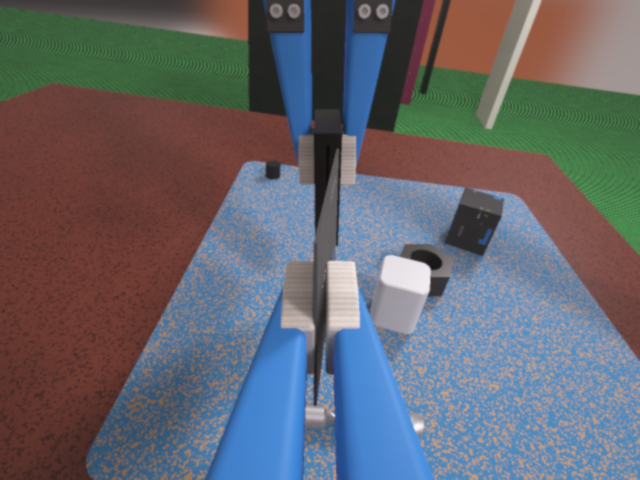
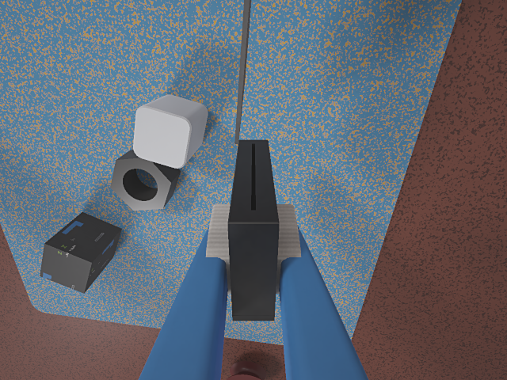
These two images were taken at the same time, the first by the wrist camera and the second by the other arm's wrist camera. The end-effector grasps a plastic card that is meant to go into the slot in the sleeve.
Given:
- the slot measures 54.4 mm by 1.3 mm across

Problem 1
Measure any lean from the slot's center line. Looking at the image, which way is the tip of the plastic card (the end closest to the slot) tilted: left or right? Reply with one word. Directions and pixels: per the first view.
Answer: right
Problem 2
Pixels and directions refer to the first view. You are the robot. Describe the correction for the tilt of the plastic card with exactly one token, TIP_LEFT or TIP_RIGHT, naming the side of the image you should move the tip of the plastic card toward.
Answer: TIP_LEFT
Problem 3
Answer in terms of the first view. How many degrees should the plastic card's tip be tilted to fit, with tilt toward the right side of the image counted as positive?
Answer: -5°
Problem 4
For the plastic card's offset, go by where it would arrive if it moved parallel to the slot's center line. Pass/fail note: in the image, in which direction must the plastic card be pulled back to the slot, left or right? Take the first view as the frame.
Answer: Left
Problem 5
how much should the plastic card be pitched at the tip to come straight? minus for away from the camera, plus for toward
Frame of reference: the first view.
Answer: +8°
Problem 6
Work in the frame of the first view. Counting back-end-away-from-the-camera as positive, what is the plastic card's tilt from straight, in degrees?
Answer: -8 degrees
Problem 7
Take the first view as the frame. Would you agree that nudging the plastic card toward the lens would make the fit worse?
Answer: Yes
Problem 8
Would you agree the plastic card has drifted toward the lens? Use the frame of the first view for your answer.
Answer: Yes
